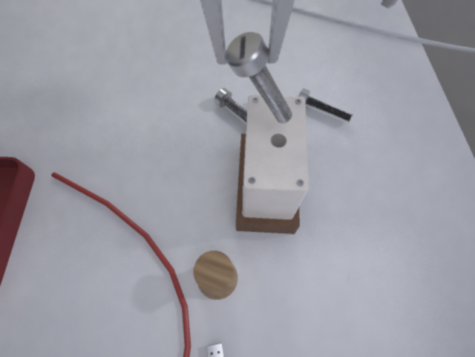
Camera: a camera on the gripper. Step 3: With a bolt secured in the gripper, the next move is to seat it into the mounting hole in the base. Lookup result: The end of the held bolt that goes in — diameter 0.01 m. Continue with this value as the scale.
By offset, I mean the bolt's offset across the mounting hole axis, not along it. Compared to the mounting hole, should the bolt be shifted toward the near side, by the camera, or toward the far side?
Toward the far side, 1.8 mm.

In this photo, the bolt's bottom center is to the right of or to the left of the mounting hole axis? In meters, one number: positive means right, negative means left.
+0.0004

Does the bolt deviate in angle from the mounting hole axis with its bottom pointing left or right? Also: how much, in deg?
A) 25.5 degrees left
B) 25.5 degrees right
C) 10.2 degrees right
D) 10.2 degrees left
B

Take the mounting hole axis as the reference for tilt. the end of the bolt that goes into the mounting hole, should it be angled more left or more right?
left

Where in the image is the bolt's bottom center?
[284, 116]

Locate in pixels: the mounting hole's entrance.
[278, 140]

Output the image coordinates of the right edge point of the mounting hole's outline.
[286, 142]

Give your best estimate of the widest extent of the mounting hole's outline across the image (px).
16 px

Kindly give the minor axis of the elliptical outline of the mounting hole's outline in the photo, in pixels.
14 px

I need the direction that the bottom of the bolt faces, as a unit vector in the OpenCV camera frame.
[0.45, 0.37, 0.81]

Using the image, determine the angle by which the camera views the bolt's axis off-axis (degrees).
38.3 degrees

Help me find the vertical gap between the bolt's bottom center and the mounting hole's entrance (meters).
0.0308 m

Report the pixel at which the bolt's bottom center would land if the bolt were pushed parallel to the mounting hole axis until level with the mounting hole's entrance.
[278, 142]

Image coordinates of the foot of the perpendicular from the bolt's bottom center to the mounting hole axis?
[284, 113]
